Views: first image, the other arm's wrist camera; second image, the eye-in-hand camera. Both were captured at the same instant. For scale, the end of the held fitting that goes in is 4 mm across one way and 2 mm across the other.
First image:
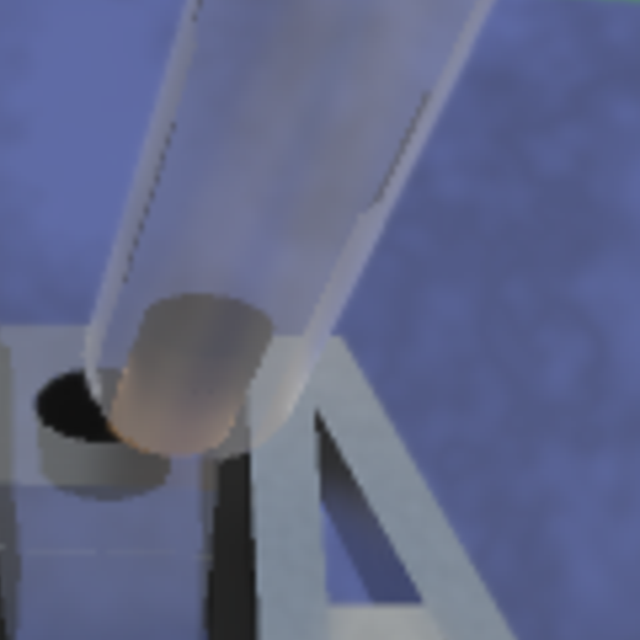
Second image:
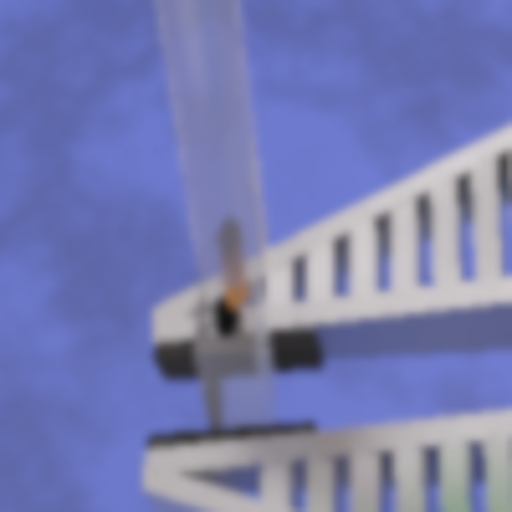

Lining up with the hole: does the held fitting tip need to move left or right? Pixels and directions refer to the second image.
Left

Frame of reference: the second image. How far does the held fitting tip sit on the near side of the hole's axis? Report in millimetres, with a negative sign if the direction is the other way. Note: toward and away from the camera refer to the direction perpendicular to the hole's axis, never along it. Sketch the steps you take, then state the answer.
The second image: tip at (237,292), hole at (227,315)
The first image: tip at (168,427), hole at (103,405)
Let g be the gap along the axis, d the offset away from the second image's camera, and s the offset to the right in the second image
s ≈ 1.3 mm
In the second image it looks 1.9 mm out along the axis: 0.46 g + 0.89 d - 0.01 s = 1.9
In the first image it looks 2.1 mm across the axis (right is positive): 0.99 d + 0.17 s = 2.1
Solving: g = 0.5 mm, d = 1.9 mm
So: -1.9

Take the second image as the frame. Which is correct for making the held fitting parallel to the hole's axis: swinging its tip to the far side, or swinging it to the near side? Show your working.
If it were straight, the held fitting would be seen about 28° from end-on
It's seen about 35° from end-on
Its back end leans 35 - 28 = 7° to the far side, so its tip points to the near side
So: Far side

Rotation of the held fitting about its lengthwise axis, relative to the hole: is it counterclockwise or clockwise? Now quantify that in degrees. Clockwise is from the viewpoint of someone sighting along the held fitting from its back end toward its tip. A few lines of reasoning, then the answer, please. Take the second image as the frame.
Across its tip, its midline runs from (226,292) to (248,292)
Matched to the hole, that would run from (226,292) to (248,292)
So it's rolled about 0°
So: 0°
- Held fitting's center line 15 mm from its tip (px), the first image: (240,241)
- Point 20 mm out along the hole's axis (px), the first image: (98,142)
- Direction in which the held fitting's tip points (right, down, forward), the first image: [-0.12, 0.56, 0.82]
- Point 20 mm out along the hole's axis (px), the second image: (207,205)
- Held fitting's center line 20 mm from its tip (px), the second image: (218,156)
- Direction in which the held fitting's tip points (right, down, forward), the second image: [0.00, 0.71, 0.70]
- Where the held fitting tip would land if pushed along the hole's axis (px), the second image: (237,293)
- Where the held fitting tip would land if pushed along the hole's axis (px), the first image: (167,430)

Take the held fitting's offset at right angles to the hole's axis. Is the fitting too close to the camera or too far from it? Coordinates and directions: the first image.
Too close

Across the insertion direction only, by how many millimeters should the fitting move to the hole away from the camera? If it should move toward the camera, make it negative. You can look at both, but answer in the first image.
+0.8 mm
